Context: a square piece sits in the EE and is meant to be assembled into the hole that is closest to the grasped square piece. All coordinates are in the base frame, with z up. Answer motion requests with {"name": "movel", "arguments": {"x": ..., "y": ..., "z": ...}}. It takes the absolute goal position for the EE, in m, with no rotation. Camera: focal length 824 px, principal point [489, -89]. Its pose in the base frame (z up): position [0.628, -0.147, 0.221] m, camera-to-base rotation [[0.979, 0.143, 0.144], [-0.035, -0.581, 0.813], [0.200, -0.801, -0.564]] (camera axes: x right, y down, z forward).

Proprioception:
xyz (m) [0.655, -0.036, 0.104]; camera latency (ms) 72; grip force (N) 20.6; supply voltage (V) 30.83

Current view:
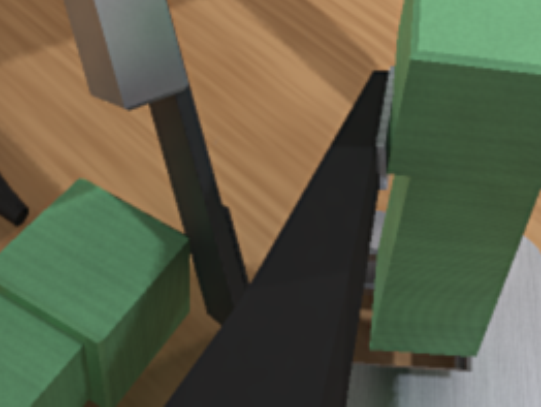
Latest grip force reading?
20.6 N

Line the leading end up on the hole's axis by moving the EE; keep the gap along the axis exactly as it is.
{"name": "movel", "arguments": {"x": 0.654, "y": -0.031, "z": 0.104}}
